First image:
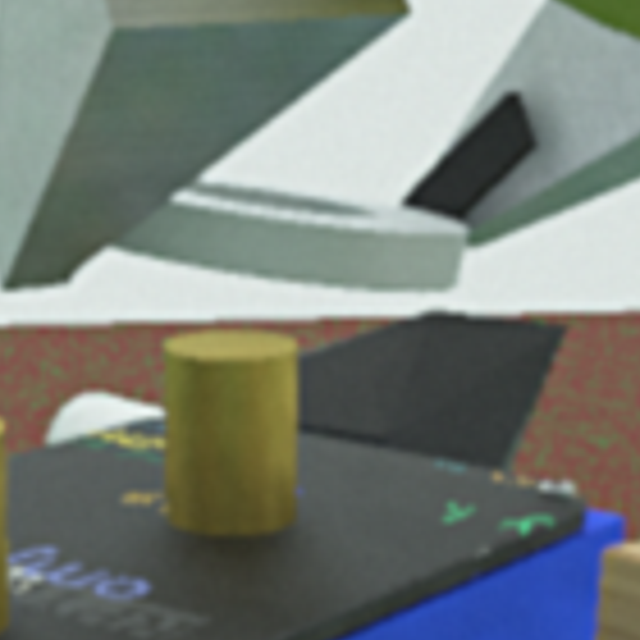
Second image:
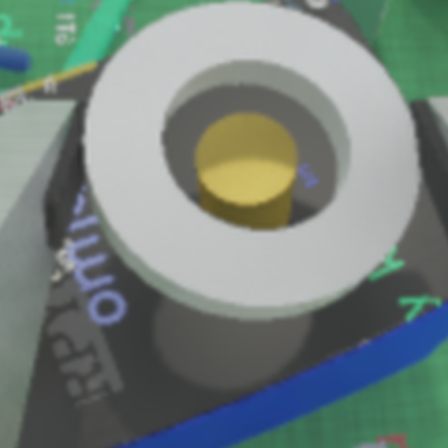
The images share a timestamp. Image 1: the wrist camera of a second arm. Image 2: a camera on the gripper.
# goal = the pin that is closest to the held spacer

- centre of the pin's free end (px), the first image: (231,344)
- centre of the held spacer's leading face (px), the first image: (258,255)
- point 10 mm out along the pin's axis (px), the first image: (231,264)
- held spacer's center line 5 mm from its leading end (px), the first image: (264,214)
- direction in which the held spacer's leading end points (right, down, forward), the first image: [-0.14, 0.97, 0.18]
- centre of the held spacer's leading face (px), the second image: (248,162)
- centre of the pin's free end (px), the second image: (246,157)
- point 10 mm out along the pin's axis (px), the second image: (247,128)
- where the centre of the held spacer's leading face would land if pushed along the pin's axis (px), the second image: (247,195)
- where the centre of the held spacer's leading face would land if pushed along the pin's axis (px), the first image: (258,355)
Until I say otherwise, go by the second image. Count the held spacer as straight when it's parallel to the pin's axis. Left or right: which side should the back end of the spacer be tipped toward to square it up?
Left
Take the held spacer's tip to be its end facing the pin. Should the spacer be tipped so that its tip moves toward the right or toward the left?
Its tip should move toward the right.
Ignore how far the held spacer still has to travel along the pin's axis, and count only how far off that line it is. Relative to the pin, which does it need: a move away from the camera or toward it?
away
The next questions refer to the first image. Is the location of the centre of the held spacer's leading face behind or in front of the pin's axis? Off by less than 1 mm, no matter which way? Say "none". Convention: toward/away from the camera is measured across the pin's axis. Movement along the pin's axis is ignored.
in front
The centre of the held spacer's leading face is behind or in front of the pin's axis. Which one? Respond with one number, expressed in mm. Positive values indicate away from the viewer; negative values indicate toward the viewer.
-5.9
